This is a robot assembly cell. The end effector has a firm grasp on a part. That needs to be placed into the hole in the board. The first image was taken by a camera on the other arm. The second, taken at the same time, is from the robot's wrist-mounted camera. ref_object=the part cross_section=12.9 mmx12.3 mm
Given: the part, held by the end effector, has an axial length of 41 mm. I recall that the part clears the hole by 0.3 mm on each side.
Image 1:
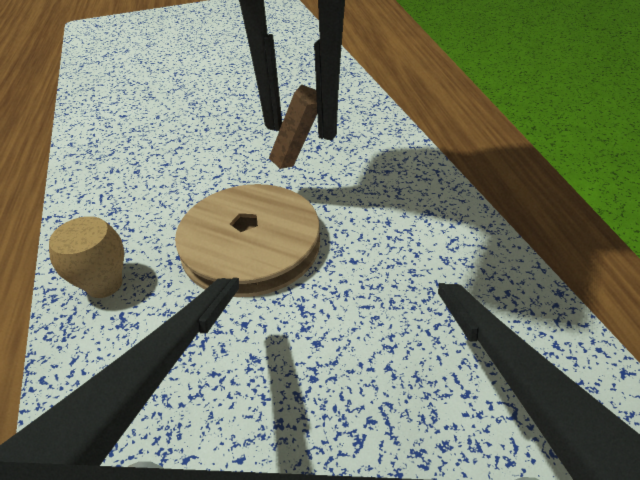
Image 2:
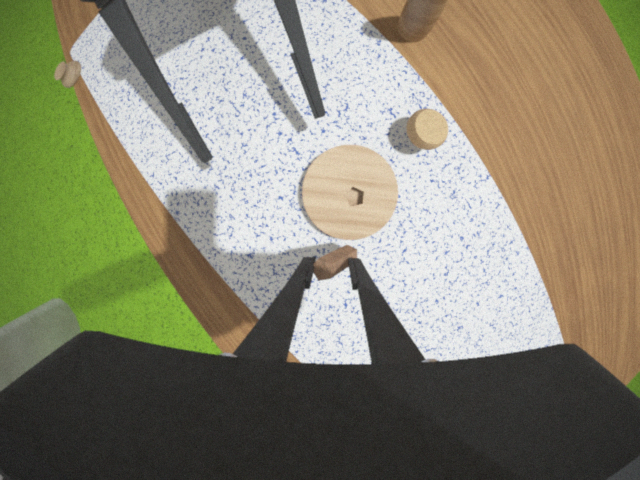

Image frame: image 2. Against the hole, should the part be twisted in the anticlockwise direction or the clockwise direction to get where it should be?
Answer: clockwise

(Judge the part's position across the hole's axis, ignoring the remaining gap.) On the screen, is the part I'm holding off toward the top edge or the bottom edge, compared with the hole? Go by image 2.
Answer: bottom

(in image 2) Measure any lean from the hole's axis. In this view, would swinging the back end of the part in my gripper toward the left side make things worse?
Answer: Yes

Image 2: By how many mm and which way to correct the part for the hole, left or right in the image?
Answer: 4 mm right

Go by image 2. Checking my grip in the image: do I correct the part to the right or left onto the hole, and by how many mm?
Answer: Right, 4 mm

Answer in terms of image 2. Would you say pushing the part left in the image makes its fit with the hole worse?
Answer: Yes
